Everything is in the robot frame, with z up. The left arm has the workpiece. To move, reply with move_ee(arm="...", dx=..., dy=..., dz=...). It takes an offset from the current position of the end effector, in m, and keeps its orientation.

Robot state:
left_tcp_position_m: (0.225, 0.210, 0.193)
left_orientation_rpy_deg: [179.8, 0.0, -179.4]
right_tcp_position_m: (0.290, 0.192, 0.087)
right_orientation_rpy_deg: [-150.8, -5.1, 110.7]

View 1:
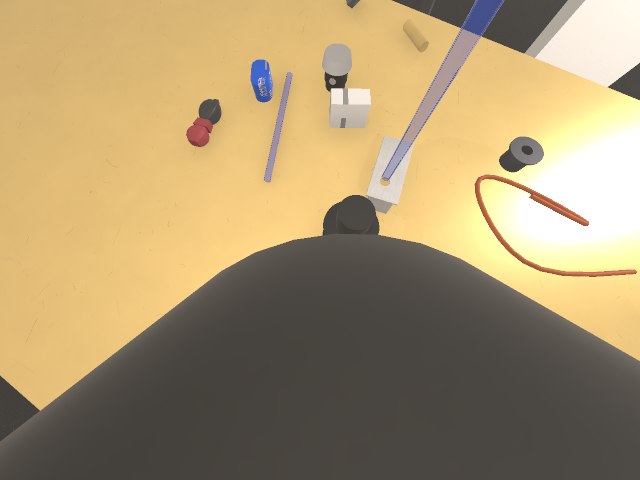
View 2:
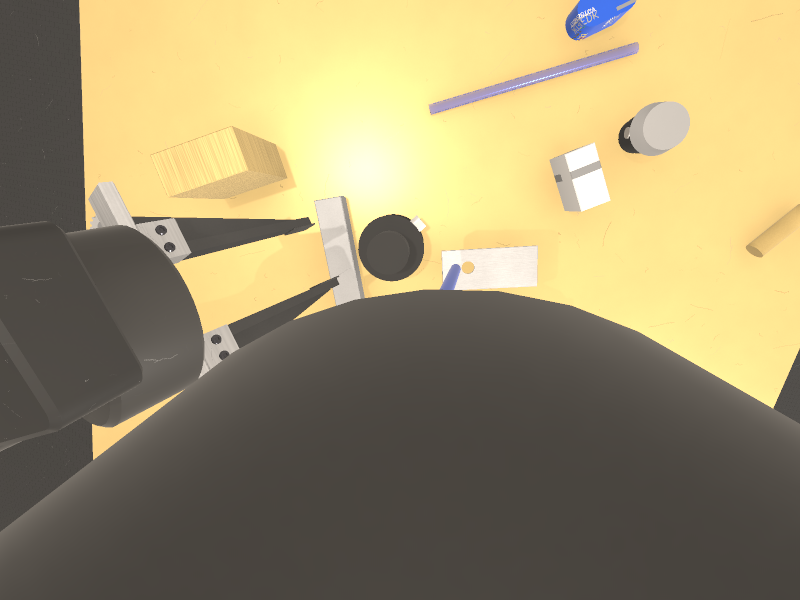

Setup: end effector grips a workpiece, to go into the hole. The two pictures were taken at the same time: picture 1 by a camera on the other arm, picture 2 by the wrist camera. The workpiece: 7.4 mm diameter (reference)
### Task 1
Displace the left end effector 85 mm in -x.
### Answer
move_ee(arm="left", dx=-0.085, dy=0.000, dz=0.000)
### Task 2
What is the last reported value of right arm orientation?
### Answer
[-150.8, -5.1, 110.7]
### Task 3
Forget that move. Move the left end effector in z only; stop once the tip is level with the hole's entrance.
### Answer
move_ee(arm="left", dx=0.000, dy=0.000, dz=-0.025)
